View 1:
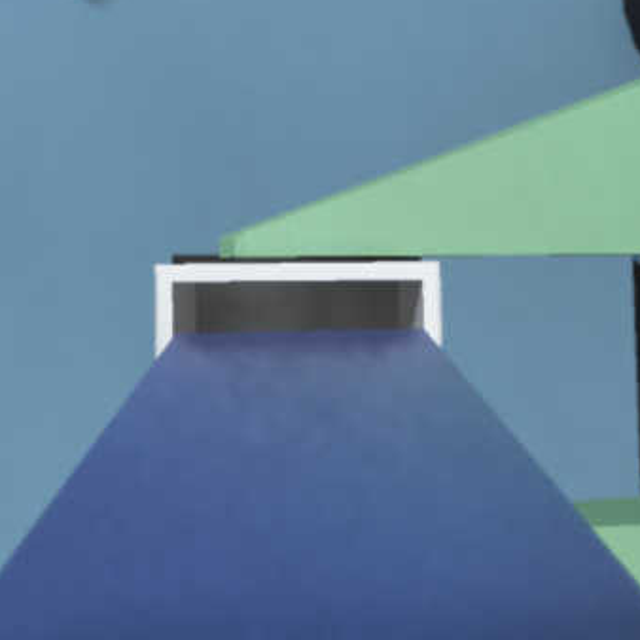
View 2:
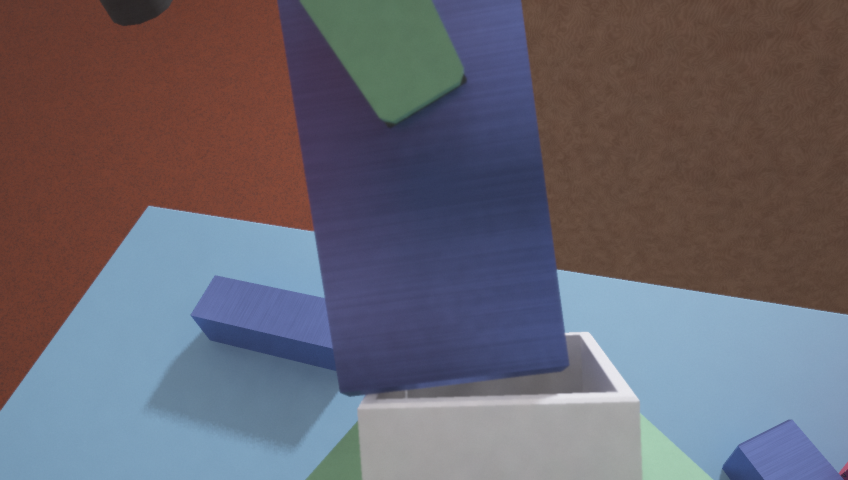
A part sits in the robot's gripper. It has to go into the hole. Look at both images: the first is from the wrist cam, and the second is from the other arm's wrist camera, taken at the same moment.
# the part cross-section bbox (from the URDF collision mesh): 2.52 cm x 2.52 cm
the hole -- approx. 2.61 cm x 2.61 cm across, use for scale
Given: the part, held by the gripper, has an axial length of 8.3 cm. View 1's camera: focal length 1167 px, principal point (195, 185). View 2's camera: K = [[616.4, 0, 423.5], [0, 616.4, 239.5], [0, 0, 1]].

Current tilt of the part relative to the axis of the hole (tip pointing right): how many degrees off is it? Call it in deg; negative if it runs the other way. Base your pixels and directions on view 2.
5

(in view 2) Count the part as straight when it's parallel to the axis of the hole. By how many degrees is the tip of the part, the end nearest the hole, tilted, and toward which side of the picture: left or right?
5° to the right

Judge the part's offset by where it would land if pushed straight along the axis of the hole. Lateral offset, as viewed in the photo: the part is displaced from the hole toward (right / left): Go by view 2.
Left

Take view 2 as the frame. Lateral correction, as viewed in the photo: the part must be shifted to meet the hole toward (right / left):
Right

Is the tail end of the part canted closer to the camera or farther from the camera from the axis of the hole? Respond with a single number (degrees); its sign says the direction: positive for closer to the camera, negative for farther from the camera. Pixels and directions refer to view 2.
0
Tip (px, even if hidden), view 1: (302, 453)
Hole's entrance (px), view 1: (298, 406)
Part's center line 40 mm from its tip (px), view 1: (306, 593)
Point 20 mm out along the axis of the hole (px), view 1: (298, 433)
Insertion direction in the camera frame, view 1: [0.09, 0.07, 0.99]
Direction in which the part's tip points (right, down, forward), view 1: [0.08, -0.01, 1.00]
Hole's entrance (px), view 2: (492, 362)
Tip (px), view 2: (456, 355)
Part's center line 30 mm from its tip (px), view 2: (423, 123)
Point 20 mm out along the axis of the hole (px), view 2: (484, 207)
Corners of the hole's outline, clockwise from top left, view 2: (405, 341), (580, 334), (618, 392), (375, 399)
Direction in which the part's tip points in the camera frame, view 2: [0.15, 0.99, 0.07]
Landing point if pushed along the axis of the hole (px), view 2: (457, 364)
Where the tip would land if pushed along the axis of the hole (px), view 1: (302, 451)

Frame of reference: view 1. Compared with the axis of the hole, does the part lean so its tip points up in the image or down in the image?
Up

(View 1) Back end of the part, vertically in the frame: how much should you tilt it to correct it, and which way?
5°, up
